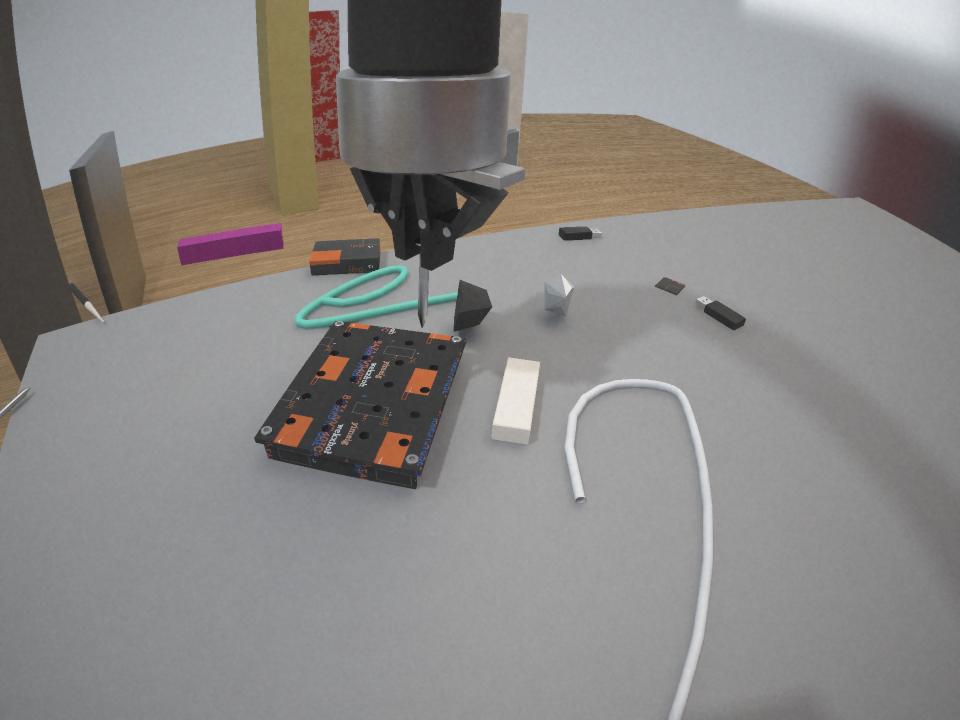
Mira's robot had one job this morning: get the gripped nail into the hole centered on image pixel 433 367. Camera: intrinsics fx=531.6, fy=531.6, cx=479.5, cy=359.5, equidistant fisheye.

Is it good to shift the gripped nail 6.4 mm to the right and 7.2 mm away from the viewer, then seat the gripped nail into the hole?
Not yet. Swing the gripped nail's back end 2° to the left and 4° toward the viewer, pivoting on its lower end. Then make that move, and slide it straight in.
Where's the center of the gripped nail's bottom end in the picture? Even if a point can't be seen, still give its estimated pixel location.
[422, 327]
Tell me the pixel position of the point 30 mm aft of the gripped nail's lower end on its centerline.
[423, 277]
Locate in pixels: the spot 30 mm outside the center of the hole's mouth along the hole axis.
[433, 325]
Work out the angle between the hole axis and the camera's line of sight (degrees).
53°
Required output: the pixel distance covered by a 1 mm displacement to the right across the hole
1.7
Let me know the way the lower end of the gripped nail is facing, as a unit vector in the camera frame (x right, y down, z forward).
[-0.08, 0.85, 0.53]
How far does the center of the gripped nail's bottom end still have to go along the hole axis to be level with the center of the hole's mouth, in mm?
33.3 mm
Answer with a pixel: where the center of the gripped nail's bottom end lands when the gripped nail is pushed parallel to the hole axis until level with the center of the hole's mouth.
[423, 375]
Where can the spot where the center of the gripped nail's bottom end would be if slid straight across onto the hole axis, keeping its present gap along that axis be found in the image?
[433, 320]
